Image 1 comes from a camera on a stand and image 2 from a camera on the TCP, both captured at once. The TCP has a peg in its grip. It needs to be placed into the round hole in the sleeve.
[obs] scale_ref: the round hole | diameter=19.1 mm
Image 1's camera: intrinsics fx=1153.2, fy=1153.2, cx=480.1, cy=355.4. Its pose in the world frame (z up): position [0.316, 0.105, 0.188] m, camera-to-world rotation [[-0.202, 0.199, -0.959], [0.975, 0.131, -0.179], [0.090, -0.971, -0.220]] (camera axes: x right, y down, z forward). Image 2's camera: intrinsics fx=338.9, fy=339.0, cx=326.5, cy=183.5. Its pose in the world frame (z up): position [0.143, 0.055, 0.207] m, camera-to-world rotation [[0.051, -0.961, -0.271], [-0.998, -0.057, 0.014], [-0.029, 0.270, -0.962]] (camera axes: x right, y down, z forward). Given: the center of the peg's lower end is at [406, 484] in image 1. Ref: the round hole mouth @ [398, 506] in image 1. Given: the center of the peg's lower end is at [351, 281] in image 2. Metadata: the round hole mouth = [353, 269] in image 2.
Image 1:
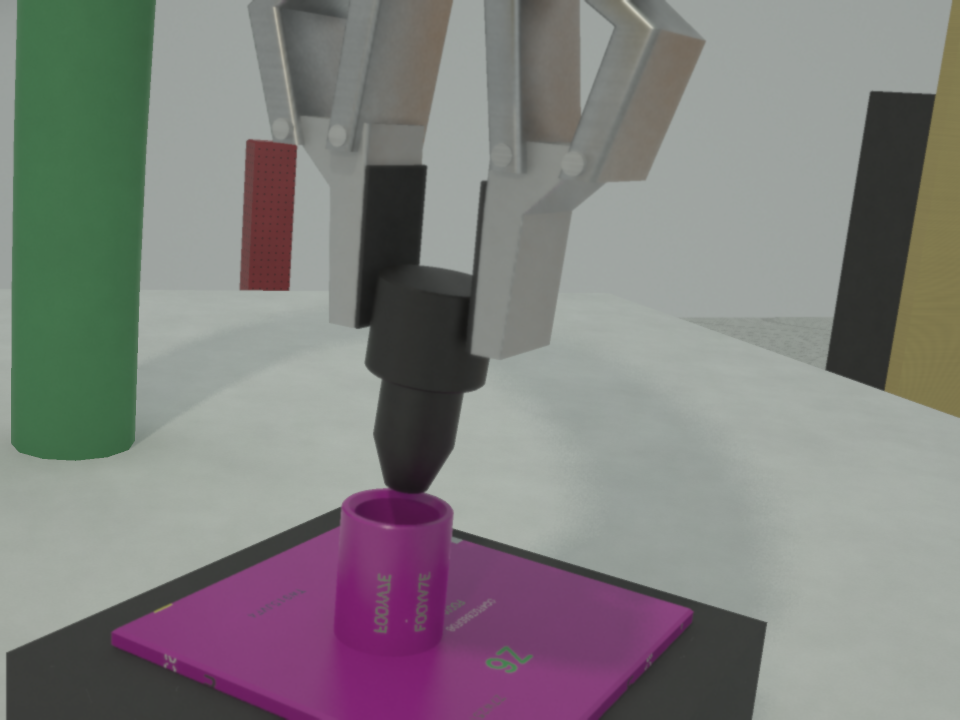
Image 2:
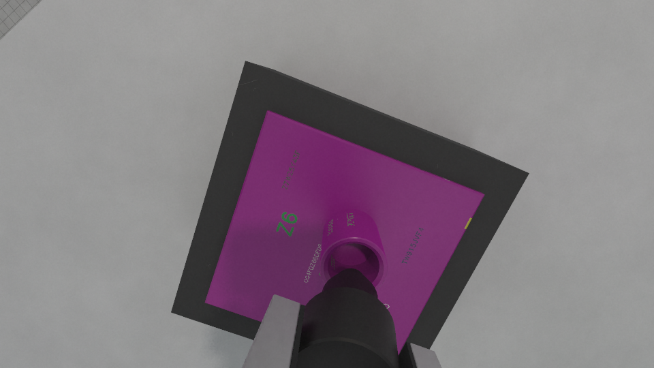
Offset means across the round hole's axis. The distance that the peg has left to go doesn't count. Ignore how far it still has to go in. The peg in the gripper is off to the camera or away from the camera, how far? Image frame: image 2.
Away from the camera, 2 mm.
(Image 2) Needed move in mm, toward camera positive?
2 mm
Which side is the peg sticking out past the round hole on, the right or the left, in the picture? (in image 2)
left
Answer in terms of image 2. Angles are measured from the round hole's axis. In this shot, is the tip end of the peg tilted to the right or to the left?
It's tilted to the right.
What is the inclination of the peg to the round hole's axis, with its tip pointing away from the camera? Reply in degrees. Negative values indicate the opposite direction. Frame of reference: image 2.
3
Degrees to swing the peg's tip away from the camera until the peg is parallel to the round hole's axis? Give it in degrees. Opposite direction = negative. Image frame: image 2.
-3
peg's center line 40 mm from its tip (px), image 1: [435, 312]
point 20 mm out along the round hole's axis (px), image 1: [404, 420]
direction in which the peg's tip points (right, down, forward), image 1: [-0.17, 0.95, 0.27]
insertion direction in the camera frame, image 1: [-0.09, 0.97, 0.22]
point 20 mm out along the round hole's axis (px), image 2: [356, 302]
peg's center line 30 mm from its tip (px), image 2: [345, 338]
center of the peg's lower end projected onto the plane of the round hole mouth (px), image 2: [350, 274]
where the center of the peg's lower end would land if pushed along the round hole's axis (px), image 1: [404, 504]
